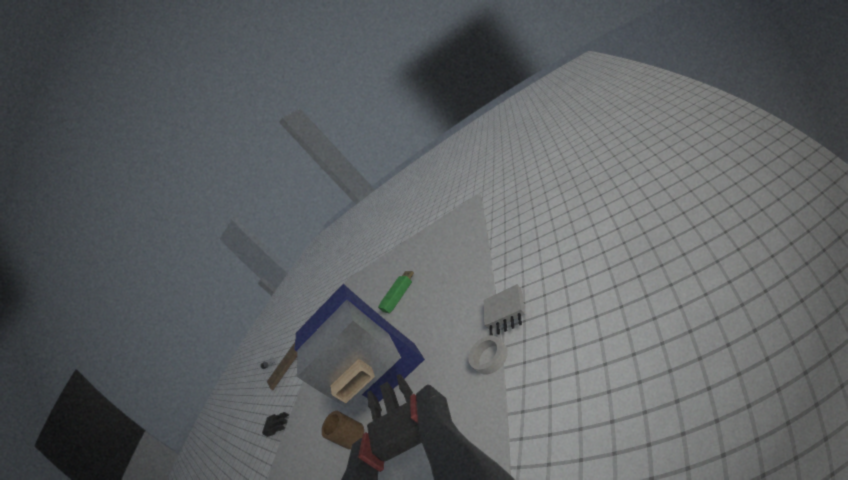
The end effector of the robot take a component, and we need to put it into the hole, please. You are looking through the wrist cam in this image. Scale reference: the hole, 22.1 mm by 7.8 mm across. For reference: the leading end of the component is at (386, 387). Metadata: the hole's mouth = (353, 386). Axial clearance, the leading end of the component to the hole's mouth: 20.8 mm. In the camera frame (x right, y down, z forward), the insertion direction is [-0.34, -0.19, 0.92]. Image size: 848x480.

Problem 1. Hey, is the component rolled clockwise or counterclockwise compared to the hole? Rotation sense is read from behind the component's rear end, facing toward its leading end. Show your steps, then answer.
Across its leading end, its midline runs from (370, 396) to (403, 377)
Matched to the hole, that would run from (373, 399) to (400, 375)
So it's rolled about 14° clockwise
So: clockwise
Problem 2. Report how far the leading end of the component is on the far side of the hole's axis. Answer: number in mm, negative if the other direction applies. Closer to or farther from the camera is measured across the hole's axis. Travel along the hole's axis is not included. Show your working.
Leading end at (386, 387), hole at (353, 386)
Gap along the axis ≈ 20.8 mm
Pushed straight in, it lands at (377, 364)
Its miss has a component of 14.6 px towards the camera
Scale that way ≈ 1.45 px/mm
Offset = 14.6 / 1.45 = 10.1 mm
So: -10.1
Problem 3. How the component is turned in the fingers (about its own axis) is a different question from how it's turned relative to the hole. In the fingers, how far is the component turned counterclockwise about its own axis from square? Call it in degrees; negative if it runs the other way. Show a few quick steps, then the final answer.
Across its leading end, its midline runs from (370, 396) to (403, 377)
Square in the fingers, that would run from (373, 399) to (400, 374)
So it's rolled about 15° clockwise
So: -15
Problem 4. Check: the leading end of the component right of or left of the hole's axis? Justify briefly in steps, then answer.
Leading end at (386, 387), hole at (353, 386)
Gap along the axis ≈ 20.8 mm
Pushed straight in, it lands at (377, 364)
Its miss has a component of 29.8 px right
Scale that way ≈ 1.83 px/mm
Offset = 29.8 / 1.83 = 16.3 mm
So: right
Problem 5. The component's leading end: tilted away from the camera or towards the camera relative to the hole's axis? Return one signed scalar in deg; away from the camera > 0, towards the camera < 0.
6
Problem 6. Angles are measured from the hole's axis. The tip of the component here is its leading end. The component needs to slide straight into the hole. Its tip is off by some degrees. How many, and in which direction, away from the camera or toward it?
6 degrees, away from the camera.
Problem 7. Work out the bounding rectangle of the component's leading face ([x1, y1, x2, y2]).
[367, 373, 406, 400]
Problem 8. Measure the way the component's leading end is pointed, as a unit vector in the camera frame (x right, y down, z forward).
[-0.26, -0.11, 0.96]
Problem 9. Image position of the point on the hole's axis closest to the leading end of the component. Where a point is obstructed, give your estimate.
(359, 410)
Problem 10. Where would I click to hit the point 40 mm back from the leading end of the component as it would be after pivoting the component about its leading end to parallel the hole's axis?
(413, 447)
